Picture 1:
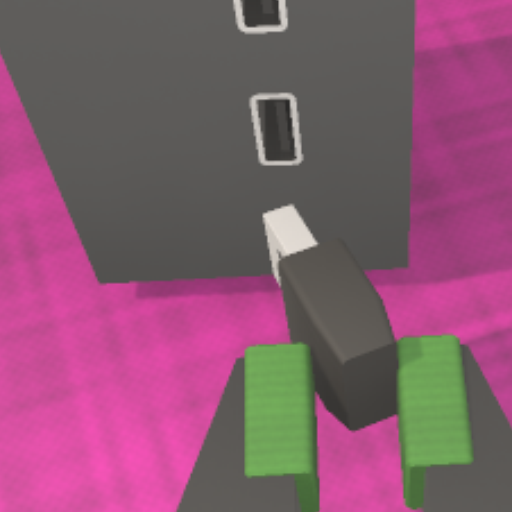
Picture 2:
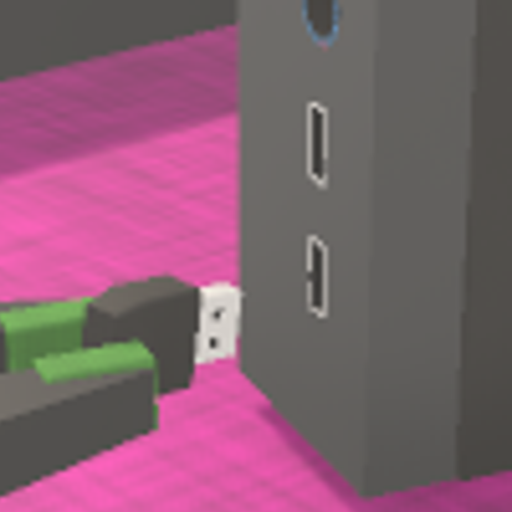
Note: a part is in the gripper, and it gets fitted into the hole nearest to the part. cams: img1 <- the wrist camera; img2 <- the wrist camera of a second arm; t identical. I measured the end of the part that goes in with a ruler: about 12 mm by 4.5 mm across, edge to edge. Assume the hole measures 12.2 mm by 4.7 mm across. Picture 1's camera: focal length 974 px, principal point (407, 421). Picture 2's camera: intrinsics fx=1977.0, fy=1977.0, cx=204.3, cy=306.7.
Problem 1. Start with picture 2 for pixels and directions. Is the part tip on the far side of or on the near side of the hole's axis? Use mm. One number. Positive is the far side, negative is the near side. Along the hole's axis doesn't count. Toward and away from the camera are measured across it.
+2.1
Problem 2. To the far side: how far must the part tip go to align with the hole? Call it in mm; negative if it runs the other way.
-2.1
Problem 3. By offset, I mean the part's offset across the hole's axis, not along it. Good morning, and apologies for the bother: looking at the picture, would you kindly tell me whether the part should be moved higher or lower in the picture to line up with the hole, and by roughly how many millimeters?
Higher, by 4.5 mm
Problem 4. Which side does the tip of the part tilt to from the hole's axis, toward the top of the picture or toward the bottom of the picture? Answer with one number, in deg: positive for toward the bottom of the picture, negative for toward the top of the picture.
-2
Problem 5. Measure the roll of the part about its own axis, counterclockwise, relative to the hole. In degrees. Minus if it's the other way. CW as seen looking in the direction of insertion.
0
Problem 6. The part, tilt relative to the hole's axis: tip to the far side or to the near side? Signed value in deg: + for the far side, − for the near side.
+23
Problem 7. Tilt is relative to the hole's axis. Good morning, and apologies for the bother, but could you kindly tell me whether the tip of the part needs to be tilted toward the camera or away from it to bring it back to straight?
Toward
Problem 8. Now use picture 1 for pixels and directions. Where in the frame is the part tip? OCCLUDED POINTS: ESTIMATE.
(282, 240)
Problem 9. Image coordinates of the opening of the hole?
(277, 130)
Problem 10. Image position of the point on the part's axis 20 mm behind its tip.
(338, 333)
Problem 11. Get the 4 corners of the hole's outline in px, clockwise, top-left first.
(255, 99), (289, 97), (296, 160), (265, 161)
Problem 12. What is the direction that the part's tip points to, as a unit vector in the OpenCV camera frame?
[-0.44, -0.71, 0.55]
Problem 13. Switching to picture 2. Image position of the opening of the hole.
(316, 276)
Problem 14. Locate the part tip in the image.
(229, 318)
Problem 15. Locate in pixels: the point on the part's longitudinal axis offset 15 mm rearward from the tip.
(166, 334)
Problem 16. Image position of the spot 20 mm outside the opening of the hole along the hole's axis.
(210, 295)
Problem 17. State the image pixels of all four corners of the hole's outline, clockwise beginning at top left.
(311, 239), (323, 249), (322, 313), (310, 303)
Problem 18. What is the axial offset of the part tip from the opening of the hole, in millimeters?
16.5
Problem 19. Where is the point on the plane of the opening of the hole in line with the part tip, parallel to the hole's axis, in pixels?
(316, 302)
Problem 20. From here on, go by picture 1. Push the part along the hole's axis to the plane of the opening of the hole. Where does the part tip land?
(281, 155)
